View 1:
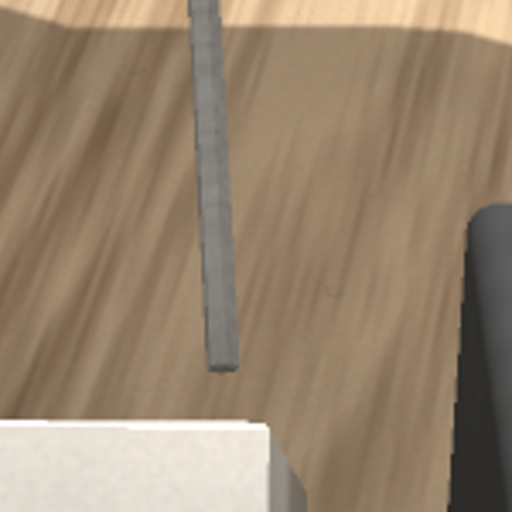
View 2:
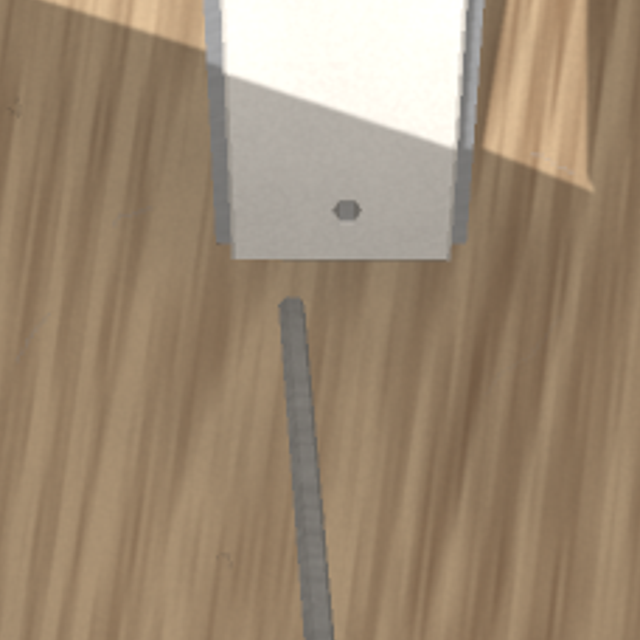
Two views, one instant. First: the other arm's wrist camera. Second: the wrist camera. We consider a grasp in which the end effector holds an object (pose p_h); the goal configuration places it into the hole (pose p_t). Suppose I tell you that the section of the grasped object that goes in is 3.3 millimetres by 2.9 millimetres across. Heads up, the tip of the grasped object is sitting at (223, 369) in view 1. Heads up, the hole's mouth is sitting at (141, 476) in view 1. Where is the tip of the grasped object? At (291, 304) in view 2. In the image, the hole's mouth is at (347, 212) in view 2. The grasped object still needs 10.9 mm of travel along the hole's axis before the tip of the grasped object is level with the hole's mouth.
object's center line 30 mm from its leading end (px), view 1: (207, 75)
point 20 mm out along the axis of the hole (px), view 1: (146, 263)
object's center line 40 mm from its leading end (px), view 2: (313, 569)
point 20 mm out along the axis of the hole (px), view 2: (347, 313)
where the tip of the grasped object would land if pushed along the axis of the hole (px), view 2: (293, 250)
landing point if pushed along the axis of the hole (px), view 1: (221, 483)

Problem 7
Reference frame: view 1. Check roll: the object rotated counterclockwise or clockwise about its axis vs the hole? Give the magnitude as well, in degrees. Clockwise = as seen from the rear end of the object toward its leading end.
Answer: Unclear from this view: somewhere between 36 deg clockwise and 5 deg clockwise. I'd look again from closer, or from another side.

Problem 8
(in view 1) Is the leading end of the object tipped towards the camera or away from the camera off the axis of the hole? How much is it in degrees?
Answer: towards, 8 deg

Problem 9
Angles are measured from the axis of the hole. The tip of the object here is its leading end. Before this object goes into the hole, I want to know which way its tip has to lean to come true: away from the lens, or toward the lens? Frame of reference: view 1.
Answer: Away from the lens

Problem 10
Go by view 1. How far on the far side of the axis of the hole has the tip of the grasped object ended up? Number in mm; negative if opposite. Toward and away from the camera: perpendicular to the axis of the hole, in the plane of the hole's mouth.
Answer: +5

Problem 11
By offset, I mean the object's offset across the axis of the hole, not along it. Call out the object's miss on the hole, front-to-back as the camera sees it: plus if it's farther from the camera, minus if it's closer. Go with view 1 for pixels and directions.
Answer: +5 mm

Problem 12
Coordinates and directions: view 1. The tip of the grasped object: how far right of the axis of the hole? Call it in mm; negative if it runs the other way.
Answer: +7

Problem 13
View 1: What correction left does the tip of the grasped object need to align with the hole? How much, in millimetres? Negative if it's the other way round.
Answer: +7

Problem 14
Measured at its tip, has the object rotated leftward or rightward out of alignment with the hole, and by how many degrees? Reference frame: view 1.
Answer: Rightward, 4°

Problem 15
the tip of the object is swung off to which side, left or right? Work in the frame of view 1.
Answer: right
